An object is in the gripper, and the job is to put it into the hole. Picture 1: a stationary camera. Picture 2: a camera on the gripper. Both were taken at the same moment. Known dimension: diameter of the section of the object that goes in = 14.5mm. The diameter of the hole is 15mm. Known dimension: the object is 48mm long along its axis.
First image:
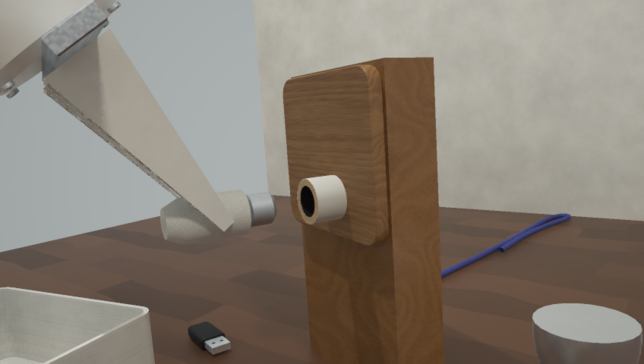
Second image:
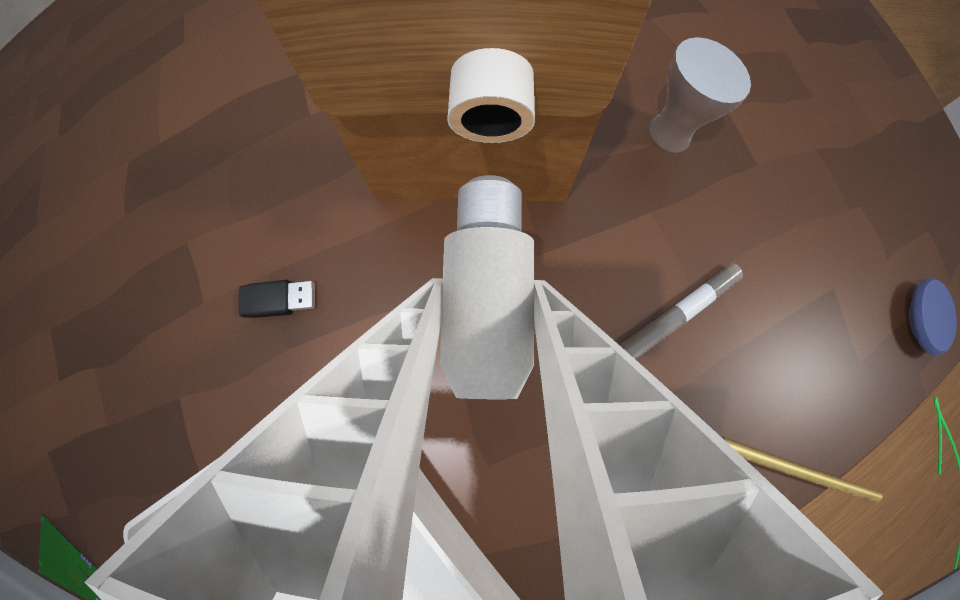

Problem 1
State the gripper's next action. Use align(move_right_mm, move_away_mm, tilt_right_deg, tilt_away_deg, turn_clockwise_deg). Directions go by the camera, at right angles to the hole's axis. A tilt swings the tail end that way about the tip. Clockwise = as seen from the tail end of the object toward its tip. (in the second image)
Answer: align(0.0, 0.0, 0, 0, 0)
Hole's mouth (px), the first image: (307, 201)
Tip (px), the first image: (272, 207)
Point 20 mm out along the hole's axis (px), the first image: (267, 207)
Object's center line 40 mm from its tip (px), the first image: (183, 221)
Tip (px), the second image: (490, 184)
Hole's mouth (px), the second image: (491, 121)
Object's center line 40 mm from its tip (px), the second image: (487, 360)
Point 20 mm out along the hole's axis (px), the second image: (489, 193)
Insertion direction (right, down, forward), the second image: [0.01, -0.98, 0.19]
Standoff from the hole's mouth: 18 mm
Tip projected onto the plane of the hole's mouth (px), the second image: (491, 121)
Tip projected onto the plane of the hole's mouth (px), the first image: (307, 201)
